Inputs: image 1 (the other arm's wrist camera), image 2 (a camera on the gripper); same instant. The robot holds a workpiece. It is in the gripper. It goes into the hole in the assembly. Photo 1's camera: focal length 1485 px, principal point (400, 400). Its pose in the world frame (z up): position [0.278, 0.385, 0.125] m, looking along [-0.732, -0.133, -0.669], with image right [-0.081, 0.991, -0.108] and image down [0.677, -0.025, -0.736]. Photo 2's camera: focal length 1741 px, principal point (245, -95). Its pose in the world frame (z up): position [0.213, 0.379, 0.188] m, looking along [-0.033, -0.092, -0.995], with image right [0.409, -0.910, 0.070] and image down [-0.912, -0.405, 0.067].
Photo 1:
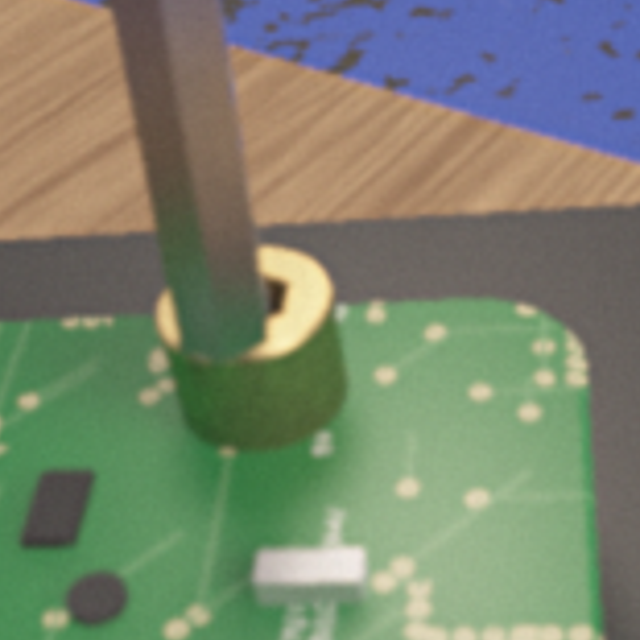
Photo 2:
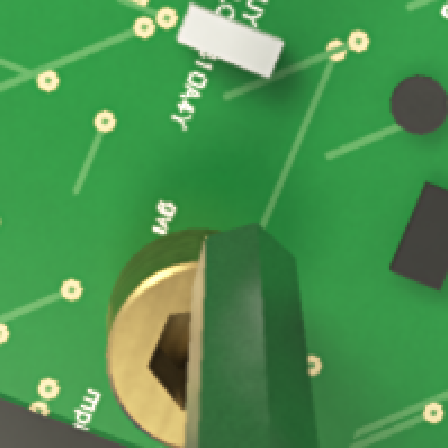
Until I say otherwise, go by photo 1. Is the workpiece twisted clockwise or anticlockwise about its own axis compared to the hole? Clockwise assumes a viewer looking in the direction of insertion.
Anticlockwise

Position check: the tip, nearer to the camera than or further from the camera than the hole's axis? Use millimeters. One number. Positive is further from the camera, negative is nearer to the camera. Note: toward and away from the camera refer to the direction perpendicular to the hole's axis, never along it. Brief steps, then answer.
Photo 1: tip at (226, 338), hole at (243, 299)
Photo 2: tip at (244, 270), hole at (203, 358)
Let g be the gap along the axis, d the offset away from photo 1's camera, and s the offset to the right in photo 1
s ≈ -2.3 mm
In photo 1 it looks -3.0 mm out along the axis: 0.8 g + 0.6 d + 0.01 s = -3.0
In photo 2 it looks -6.6 mm out along the axis: 0.32 g + 0.92 d - 0.24 s = -6.6
Solving: g = 2.9 mm, d = -8.8 mm
Final answer: -8.8

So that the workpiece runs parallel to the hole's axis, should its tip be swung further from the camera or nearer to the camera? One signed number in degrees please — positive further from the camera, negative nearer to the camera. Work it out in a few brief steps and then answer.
If it were straight, the workpiece would be seen about 52° from end-on
It's seen about 55° from end-on
Its rear end leans 55 - 52 = 3° further from the camera, so its tip points nearer to the camera
Final answer: 3
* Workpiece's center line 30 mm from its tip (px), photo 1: (169, 16)
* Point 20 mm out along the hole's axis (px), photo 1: (201, 116)
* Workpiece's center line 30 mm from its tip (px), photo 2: (248, 417)
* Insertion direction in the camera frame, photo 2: [-0.07, -0.07, 1.00]
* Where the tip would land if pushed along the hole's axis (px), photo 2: (241, 260)
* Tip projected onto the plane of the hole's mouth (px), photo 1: (232, 363)

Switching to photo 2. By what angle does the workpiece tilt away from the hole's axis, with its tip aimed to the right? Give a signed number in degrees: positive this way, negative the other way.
4

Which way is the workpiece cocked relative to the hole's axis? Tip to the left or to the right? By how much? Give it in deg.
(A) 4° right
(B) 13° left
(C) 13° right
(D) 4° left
A
